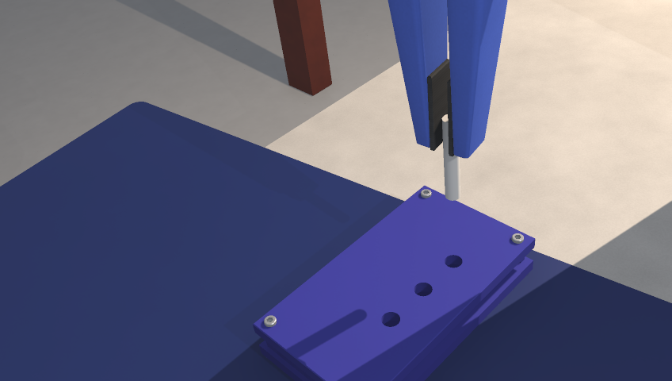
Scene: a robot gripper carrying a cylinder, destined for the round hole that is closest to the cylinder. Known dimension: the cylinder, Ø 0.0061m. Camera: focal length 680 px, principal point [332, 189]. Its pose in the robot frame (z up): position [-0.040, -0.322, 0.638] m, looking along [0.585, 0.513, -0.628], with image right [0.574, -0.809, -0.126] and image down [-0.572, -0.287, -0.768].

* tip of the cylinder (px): [452, 195]

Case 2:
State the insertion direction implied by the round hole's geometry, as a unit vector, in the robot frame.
[0.00, 0.00, -1.00]
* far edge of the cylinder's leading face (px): [452, 190]

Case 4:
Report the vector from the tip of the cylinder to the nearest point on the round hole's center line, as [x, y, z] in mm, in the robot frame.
[-0.6, -0.1, 0.0]
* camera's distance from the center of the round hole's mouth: 30.5 cm
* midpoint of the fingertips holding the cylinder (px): [450, 144]

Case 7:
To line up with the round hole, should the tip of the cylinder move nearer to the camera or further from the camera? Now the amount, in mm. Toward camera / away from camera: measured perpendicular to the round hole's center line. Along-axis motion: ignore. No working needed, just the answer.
1 mm nearer
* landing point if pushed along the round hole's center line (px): [454, 260]

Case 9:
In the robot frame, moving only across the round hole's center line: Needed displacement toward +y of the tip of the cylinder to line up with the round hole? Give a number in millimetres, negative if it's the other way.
0
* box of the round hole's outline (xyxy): [444, 254, 462, 267]

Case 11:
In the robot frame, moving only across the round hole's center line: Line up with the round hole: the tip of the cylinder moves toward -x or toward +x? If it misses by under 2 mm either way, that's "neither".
neither
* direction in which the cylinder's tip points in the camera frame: [0.14, 0.77, 0.62]
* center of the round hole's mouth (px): [453, 261]
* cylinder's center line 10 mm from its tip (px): [452, 176]
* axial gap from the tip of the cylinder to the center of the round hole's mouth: 37 mm
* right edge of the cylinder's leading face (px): [460, 195]

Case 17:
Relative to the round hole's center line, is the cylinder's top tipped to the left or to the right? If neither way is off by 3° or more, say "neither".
neither
